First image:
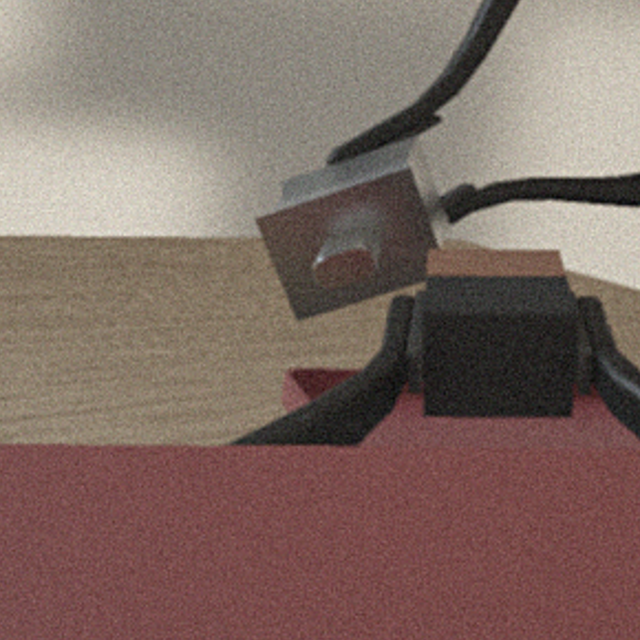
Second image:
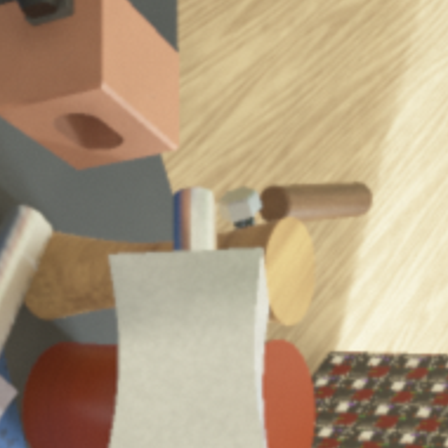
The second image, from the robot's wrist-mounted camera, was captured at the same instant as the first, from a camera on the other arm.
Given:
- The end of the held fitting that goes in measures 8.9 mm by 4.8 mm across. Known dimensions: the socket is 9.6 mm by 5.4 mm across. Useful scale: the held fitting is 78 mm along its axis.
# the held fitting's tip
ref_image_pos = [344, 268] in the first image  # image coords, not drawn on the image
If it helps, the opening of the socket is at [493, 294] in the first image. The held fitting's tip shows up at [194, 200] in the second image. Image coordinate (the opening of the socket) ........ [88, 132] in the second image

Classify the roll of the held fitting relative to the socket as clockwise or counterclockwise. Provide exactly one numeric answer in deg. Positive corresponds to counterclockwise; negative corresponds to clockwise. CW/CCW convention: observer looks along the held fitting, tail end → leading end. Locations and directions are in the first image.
-18.7
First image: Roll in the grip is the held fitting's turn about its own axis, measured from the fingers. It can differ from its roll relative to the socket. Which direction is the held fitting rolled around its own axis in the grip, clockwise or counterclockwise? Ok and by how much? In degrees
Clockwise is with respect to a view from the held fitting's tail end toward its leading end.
7.2° counterclockwise
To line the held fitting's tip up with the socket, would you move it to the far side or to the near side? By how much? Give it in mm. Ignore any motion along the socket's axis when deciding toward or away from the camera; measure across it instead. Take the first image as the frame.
0 mm
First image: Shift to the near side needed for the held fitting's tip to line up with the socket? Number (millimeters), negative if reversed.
0
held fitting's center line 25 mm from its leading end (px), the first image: [362, 218]
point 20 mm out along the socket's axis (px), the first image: [490, 250]
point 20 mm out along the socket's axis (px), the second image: [87, 318]
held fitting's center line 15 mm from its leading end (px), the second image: [195, 322]
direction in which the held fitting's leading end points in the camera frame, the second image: [0.00, -0.99, 0.12]
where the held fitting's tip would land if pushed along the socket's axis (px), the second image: [194, 191]
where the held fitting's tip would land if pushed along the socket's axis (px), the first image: [343, 271]
